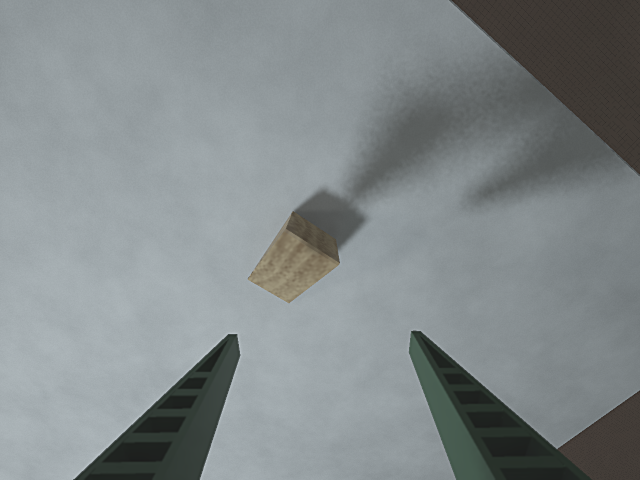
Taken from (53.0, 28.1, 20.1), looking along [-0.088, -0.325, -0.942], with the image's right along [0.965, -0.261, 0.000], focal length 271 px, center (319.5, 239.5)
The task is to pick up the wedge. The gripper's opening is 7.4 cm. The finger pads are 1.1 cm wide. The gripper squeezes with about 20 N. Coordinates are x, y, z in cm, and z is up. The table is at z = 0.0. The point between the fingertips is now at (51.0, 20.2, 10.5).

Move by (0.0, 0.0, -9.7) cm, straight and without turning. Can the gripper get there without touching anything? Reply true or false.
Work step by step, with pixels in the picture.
Path of the gripper's tip: (324, 343) to (322, 255)
Height above the table: 10.5 cm to 0.8 cm
After 7.9 cm, a finger hits the wedge at (269, 259).
Answer: false
